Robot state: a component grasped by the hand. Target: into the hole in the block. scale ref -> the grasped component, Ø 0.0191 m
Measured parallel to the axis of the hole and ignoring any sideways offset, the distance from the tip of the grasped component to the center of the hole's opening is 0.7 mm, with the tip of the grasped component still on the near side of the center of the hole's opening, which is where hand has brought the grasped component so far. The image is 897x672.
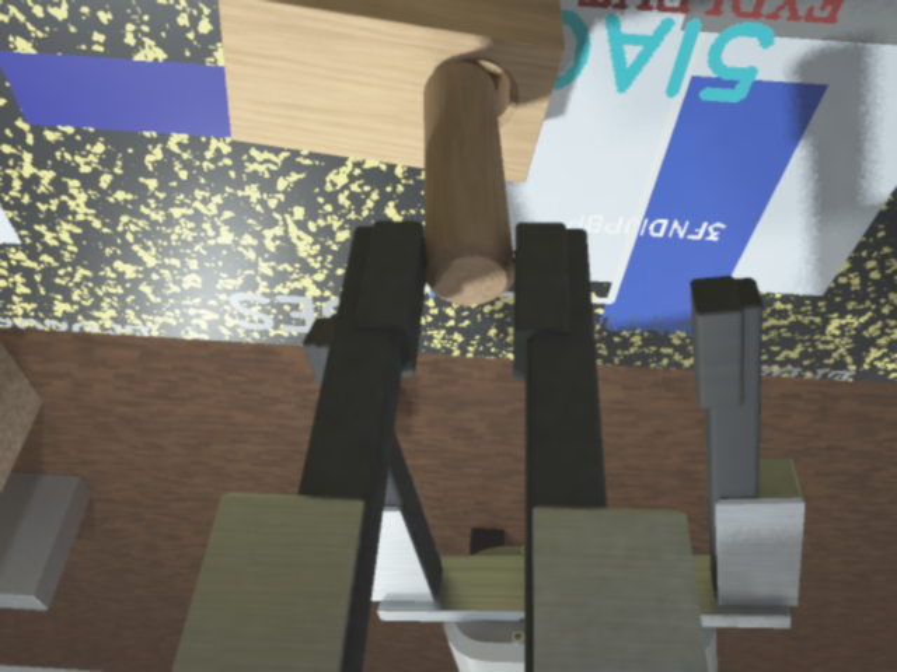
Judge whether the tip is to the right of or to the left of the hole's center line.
left
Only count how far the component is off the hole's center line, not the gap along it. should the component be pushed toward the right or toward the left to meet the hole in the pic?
toward the right
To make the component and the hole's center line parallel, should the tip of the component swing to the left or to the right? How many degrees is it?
4° right
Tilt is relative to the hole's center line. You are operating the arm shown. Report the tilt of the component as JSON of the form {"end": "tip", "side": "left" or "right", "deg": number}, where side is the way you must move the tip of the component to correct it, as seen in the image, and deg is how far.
{"end": "tip", "side": "right", "deg": 4}
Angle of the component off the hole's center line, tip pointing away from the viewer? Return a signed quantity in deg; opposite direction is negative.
0
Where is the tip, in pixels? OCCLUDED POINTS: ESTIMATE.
(459, 90)
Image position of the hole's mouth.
(474, 98)
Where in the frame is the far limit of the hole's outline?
(472, 129)
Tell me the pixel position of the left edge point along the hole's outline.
(437, 96)
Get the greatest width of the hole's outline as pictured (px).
75
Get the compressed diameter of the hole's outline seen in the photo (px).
65
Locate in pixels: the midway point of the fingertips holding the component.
(470, 247)
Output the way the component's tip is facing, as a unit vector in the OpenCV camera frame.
[-0.03, -0.79, 0.62]
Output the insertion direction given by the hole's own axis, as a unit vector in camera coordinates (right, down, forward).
[0.04, -0.78, 0.62]
